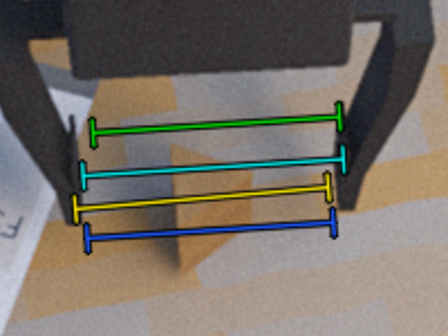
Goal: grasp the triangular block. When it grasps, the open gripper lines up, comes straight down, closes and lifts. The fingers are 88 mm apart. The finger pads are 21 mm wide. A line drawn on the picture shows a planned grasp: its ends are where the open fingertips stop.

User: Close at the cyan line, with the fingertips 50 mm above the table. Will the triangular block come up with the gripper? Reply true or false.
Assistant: false
